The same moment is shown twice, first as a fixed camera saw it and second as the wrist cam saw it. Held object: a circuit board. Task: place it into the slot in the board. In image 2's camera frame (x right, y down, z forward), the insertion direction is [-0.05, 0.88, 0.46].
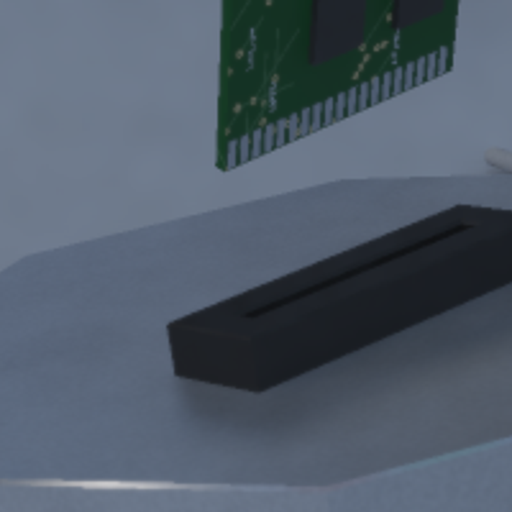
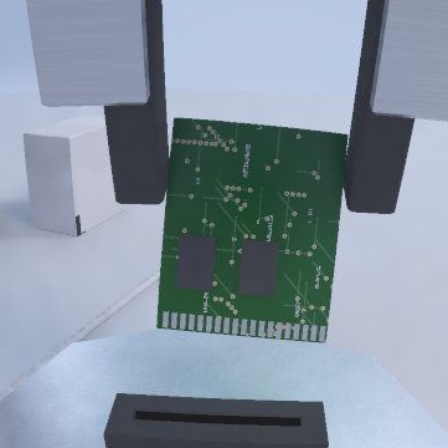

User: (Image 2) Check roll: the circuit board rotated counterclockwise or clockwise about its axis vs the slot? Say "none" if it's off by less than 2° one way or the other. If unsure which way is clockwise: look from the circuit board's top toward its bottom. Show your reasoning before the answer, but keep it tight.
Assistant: Across its bottom, its midline runs from (157, 327) to (324, 342)
Matched to the slot, that would run from (157, 327) to (324, 342)
So it's rolled about 0°
Answer: none

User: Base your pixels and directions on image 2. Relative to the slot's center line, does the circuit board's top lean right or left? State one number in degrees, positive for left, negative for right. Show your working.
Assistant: Bottom at (241, 335)
30 mm back along its center line: (253, 203)
If it were straight, that would be at (244, 211)
The difference has a component of 9.9 px right
At about 4.67 px/mm, that's 9.9 / 4.67 = 2.1 mm
Its top leans asin(2.1 / 30) = 4° that way, so its bottom points left
Answer: -4

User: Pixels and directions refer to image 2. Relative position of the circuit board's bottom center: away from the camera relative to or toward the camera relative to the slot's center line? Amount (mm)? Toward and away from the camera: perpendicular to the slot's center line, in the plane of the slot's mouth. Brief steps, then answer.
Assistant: Image 2: bottom at (241, 335), slot at (216, 417)
Image 1: bottom at (337, 118), slot at (361, 266)
Let g be the gap along the axis, d the offset away from image 2's camera, and s the offset to the right in image 2
s ≈ 5.6 mm
In image 2 it looks 18.8 mm out along the axis: 0.75 g + 0.66 d - 0.02 s = 18.8
In image 1 it looks 18.0 mm out along the axis: 0.96 g - 0.19 d - 0.19 s = 18.0
Solving: g = 20.8 mm, d = 5.0 mm
Answer: away, 5.0 mm

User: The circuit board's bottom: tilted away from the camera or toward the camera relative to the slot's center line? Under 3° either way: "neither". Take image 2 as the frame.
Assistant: toward

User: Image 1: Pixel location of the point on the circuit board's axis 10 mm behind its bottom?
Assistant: (342, 43)

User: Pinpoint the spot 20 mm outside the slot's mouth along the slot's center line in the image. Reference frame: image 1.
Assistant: (340, 111)

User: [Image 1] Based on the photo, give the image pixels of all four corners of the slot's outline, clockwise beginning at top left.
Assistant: (236, 313), (461, 220), (479, 222), (253, 316)

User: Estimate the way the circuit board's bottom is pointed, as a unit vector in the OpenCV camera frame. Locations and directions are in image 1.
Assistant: [-0.04, 0.74, 0.68]

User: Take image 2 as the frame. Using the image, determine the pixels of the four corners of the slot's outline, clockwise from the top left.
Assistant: (135, 409), (300, 416), (301, 424), (133, 417)

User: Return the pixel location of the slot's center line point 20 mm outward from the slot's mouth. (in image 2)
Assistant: (216, 350)

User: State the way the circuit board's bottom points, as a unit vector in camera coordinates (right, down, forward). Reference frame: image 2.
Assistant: [-0.10, 0.99, 0.14]

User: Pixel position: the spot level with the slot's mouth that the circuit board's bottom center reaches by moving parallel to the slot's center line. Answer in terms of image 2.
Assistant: (239, 405)

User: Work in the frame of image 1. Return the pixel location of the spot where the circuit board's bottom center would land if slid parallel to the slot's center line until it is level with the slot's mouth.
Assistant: (359, 283)

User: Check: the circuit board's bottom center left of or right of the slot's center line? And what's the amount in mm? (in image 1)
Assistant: left, 0.5 mm

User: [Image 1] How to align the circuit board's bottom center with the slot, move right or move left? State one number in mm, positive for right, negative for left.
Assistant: +0.5

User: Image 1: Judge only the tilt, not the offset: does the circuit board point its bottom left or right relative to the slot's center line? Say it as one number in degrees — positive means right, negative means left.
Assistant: -11

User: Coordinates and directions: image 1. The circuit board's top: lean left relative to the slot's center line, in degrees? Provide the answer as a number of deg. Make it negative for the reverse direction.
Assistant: -11
